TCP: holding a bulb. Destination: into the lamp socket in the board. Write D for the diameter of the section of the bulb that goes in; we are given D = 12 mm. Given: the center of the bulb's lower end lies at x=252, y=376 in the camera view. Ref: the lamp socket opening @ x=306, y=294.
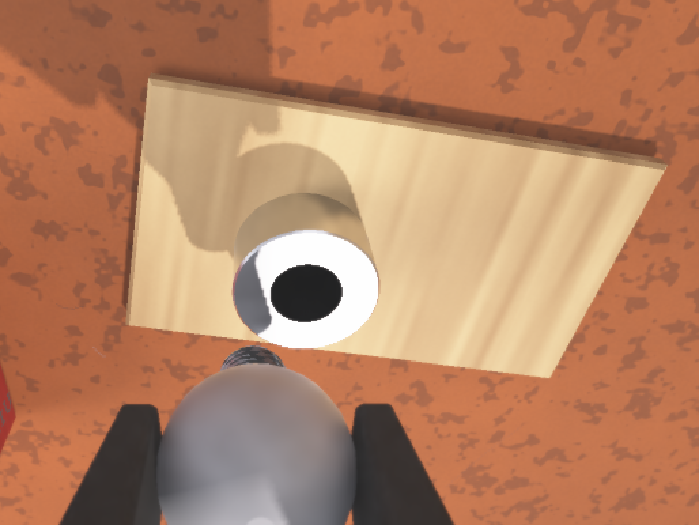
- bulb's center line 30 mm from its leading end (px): x=257, y=479
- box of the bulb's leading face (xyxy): [219, 345, 285, 407]
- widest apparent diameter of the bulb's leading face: 66 px
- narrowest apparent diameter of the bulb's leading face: 62 px
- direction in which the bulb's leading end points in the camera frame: [-0.04, -0.14, 0.99]
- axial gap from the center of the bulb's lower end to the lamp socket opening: 0.73 cm
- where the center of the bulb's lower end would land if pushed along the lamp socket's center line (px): x=252, y=347
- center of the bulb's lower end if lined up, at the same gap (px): x=309, y=321

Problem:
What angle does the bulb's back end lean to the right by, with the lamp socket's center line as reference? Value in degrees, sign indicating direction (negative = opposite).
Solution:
+3

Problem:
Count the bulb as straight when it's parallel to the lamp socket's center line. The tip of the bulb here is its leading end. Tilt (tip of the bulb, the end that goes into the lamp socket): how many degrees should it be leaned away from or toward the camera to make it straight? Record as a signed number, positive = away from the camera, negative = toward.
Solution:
-21°

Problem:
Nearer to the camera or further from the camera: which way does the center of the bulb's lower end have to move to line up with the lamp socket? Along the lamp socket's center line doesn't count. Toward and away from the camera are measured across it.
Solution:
nearer

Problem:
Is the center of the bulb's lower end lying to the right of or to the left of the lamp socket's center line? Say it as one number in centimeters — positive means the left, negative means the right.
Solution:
+1.02

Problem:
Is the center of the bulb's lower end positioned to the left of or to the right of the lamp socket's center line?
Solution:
left
